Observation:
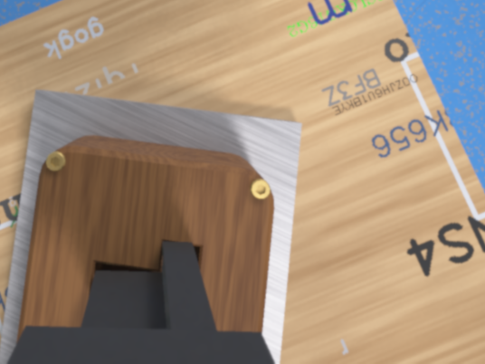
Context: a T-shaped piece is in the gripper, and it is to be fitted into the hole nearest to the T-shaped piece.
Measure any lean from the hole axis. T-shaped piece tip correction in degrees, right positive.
3
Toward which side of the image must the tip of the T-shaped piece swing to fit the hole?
Right
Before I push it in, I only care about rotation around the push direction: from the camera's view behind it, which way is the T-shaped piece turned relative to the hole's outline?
Counterclockwise
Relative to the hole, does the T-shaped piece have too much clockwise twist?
No.
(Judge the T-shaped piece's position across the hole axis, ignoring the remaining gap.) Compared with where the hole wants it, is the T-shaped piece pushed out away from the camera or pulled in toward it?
Pulled in
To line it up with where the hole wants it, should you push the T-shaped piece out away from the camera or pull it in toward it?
Push out
